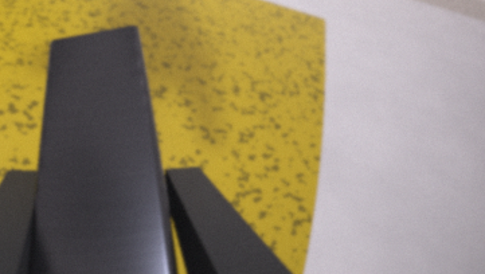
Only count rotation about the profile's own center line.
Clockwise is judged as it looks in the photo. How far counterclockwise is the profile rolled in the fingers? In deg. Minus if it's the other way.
13
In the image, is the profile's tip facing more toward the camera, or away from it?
Away
